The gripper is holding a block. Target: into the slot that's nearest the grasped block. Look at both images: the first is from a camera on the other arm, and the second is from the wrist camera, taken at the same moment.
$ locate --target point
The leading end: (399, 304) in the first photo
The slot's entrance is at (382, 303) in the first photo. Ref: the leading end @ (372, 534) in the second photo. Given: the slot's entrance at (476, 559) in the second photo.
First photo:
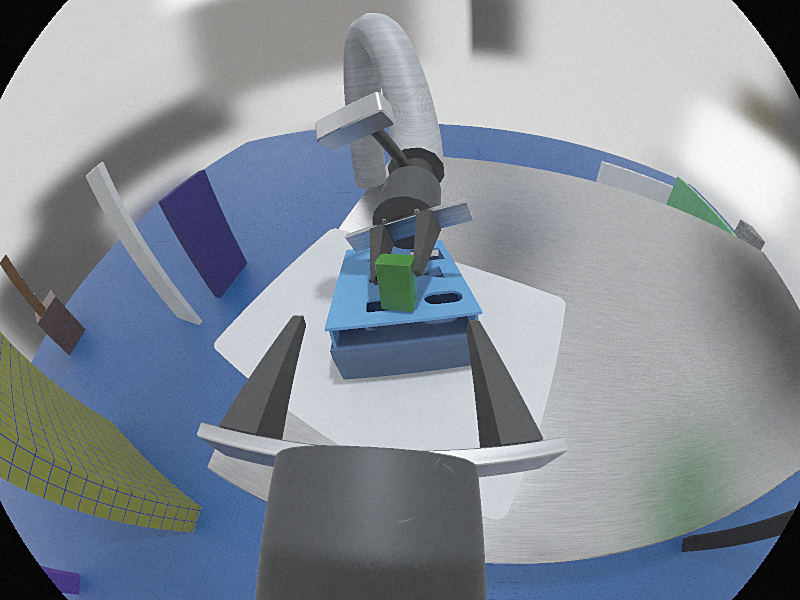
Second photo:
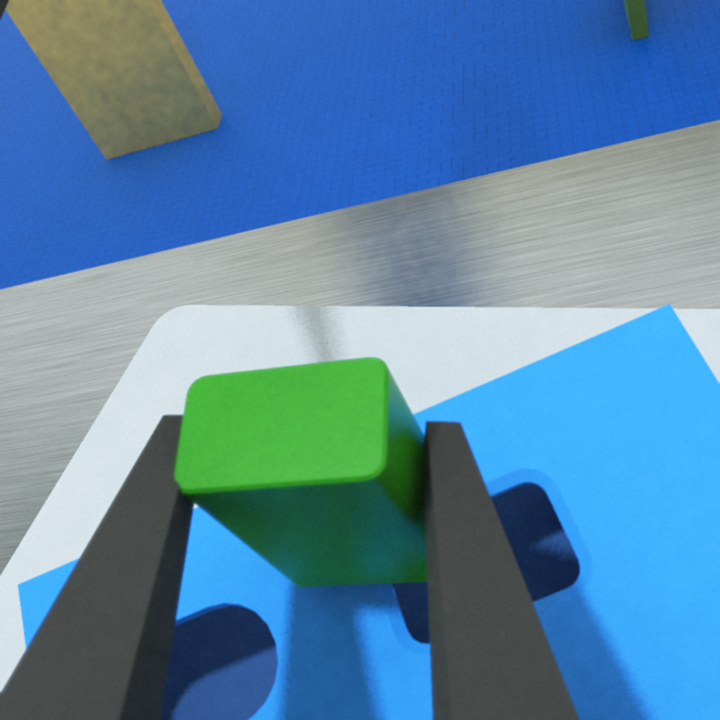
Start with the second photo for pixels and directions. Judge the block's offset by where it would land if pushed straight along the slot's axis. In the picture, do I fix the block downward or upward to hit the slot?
Fix it downward in the picture.

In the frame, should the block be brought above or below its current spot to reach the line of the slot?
Below

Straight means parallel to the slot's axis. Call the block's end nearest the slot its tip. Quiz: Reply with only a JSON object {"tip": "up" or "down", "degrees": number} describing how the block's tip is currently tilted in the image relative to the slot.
{"tip": "down", "degrees": 4}

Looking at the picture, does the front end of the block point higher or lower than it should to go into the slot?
lower

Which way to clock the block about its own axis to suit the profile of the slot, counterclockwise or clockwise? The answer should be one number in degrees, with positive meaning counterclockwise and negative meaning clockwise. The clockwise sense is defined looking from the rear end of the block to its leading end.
20

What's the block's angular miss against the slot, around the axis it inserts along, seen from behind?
20 degrees clockwise

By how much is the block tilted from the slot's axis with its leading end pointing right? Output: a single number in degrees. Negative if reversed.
1

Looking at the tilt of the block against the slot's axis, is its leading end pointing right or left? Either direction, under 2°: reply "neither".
neither
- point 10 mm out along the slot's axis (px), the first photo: (381, 294)
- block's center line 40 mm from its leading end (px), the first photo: (395, 264)
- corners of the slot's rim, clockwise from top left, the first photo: (366, 300), (399, 296), (400, 307), (365, 311)
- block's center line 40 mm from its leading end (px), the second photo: (292, 439)
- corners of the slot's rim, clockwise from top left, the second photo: (374, 541), (537, 472), (587, 577), (412, 649)
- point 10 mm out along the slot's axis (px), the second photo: (467, 544)
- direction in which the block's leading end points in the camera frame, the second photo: [0.28, 0.49, 0.83]
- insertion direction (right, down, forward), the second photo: [0.26, 0.43, 0.87]
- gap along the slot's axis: 3.4 mm
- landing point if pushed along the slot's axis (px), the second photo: (376, 539)
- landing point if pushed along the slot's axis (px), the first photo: (399, 307)
